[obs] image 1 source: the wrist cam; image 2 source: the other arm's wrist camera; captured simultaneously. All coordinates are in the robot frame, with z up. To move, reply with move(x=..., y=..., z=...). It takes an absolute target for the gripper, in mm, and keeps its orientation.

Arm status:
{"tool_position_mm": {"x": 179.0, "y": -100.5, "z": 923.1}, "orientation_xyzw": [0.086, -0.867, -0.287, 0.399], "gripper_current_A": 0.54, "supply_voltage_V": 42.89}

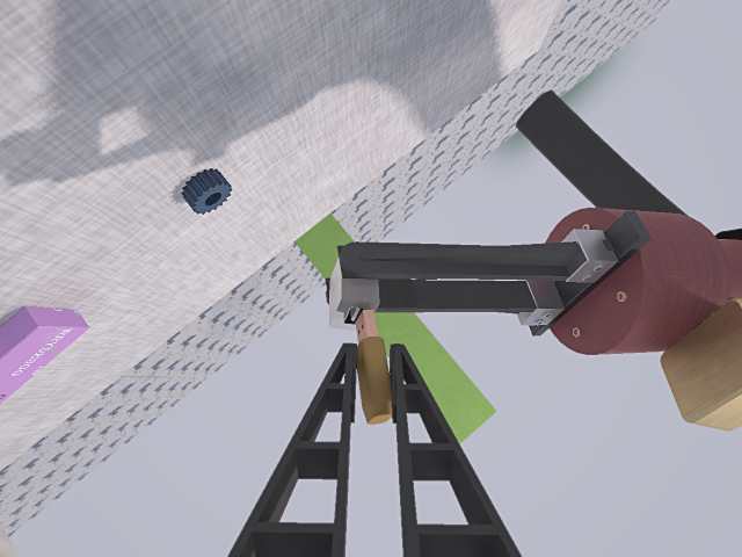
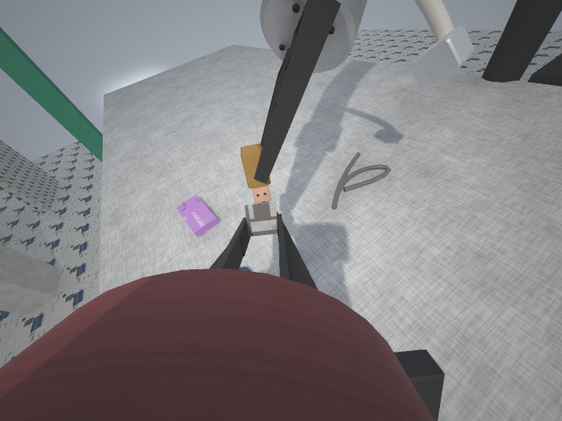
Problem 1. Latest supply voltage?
42.89 V

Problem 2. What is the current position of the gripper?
{"x": 179.0, "y": -100.5, "z": 923.1}
